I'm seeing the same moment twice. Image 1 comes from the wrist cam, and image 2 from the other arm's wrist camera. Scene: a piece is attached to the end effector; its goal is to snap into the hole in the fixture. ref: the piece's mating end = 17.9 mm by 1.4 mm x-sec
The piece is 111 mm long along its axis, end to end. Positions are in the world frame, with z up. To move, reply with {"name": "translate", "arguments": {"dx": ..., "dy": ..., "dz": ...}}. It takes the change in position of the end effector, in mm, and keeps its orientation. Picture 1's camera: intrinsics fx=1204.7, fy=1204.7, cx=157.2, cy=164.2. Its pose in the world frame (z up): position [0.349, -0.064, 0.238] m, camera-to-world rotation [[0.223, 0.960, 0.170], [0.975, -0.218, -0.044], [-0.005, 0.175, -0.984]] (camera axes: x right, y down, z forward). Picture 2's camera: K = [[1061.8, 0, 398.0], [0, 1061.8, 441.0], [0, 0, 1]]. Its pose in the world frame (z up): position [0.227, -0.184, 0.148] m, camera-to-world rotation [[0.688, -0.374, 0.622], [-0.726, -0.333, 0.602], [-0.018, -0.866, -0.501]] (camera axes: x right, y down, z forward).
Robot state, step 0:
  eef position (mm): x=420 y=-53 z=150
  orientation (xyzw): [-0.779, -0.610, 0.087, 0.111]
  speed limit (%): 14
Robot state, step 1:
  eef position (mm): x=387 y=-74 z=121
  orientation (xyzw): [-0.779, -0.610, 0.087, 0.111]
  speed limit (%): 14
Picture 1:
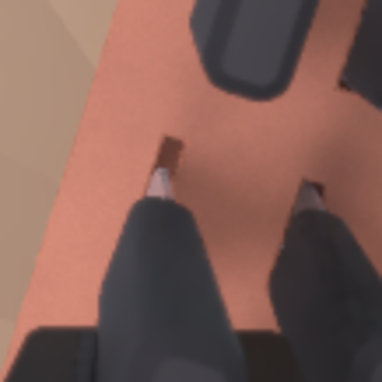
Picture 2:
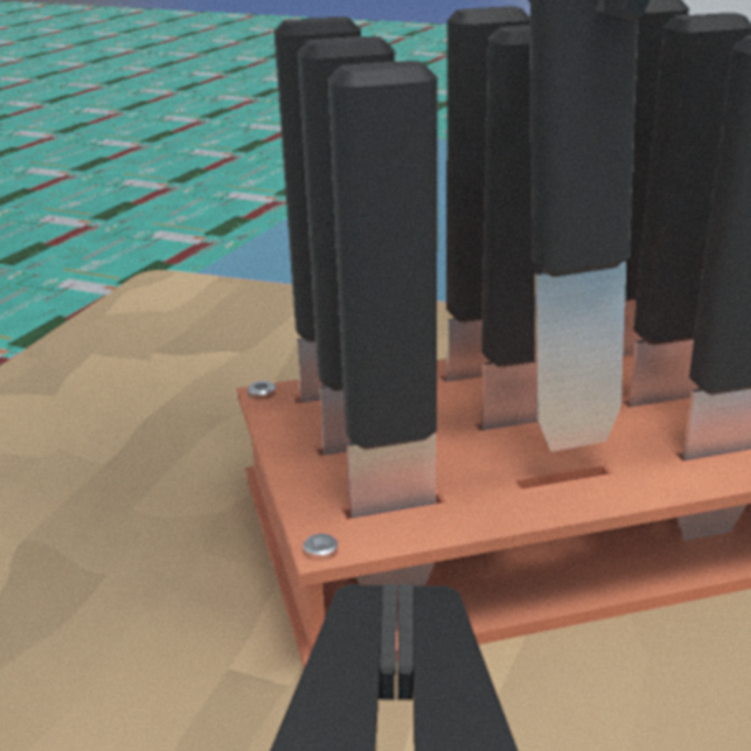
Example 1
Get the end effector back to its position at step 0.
{"name": "translate", "arguments": {"dx": 33, "dy": 21, "dz": 29}}

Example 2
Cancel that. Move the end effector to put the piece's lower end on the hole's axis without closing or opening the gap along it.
{"name": "translate", "arguments": {"dx": -1, "dy": 3, "dz": 0}}
